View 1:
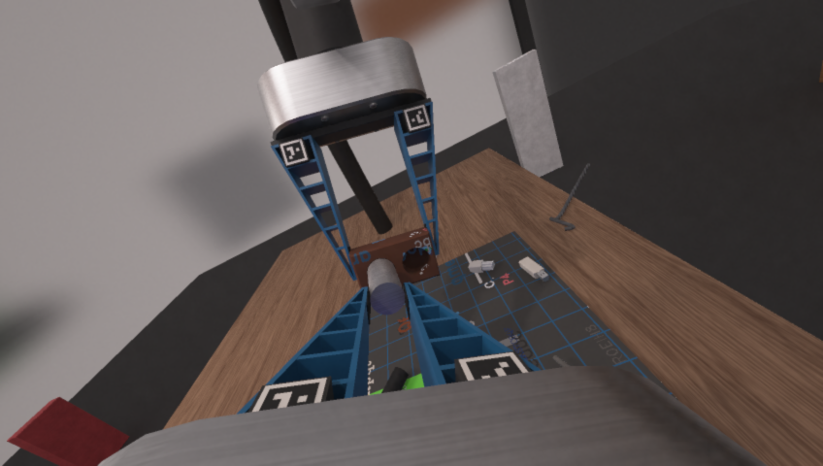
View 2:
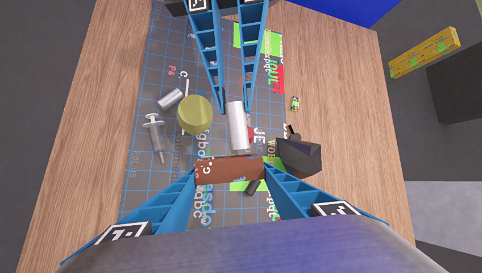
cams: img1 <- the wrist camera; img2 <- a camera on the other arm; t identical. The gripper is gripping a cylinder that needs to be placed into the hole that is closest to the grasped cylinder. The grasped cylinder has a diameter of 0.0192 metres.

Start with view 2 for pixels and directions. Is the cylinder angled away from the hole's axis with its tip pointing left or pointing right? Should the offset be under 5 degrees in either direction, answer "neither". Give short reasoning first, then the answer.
Tip at (239, 149)
30 mm back along its center line: (236, 118)
If it were straight, that would be at (237, 117)
The difference has a component of 1.3 px left
At about 1.04 px/mm, that's 1.3 / 1.04 = 1.2 mm
Its rear end leans asin(1.2 / 30) = 2° that way, so its tip points right
Answer: neither
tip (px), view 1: (381, 271)
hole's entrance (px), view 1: (381, 272)
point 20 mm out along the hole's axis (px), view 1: (382, 281)
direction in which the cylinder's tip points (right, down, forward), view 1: [-0.17, -0.24, 0.96]
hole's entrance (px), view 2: (240, 155)
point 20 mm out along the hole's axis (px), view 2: (238, 135)
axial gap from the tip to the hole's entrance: 6.8 mm
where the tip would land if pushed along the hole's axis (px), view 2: (240, 156)
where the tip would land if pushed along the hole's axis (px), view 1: (381, 268)
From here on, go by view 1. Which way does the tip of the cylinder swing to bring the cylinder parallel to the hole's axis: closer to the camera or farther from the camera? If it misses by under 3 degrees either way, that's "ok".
ok
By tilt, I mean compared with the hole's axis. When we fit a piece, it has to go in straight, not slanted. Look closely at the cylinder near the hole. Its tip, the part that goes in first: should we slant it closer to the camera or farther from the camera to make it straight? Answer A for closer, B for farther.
B
